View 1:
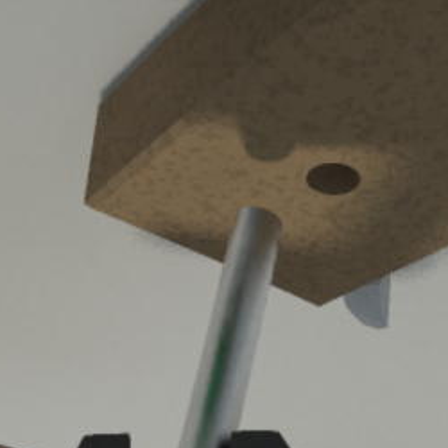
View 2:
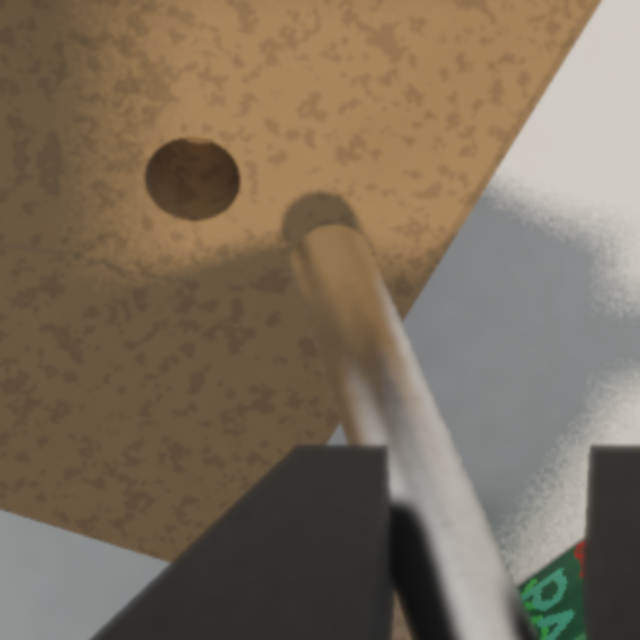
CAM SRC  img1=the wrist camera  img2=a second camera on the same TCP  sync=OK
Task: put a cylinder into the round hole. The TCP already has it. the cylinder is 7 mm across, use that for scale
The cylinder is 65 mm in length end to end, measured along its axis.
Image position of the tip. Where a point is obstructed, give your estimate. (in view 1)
(259, 218)
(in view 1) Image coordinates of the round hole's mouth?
(333, 179)
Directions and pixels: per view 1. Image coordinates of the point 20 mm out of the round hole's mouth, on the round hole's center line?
(335, 292)
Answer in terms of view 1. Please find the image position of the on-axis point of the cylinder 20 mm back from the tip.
(232, 338)
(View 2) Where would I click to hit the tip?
(329, 257)
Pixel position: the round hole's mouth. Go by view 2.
(192, 179)
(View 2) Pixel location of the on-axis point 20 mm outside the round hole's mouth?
(179, 294)
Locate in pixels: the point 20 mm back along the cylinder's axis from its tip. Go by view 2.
(380, 391)
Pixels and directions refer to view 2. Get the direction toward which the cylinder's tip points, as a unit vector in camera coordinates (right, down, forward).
[-0.29, -0.49, 0.82]
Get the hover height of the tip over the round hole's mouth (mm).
11 mm
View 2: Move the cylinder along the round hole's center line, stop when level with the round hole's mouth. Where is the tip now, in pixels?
(325, 198)
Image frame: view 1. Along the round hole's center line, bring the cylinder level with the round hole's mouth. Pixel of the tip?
(260, 158)
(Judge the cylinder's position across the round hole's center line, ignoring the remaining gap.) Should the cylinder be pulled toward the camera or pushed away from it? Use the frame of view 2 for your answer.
pulled
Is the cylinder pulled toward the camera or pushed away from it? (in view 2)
pushed
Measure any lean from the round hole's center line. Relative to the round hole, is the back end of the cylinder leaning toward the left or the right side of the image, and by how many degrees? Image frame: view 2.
Toward the right side, 9 degrees
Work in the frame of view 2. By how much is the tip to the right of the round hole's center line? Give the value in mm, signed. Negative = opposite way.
12
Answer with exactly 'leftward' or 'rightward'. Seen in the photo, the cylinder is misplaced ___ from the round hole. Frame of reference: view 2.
rightward
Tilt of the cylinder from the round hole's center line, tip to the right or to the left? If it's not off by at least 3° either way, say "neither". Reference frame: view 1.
right
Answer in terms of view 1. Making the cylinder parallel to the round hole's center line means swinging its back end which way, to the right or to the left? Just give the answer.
right
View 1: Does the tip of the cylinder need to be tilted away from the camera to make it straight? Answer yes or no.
no
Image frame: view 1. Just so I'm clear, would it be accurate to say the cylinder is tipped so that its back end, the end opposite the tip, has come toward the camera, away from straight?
Yes
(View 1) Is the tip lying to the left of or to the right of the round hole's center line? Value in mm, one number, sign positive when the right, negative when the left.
-11
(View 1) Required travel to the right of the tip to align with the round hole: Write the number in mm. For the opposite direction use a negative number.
11
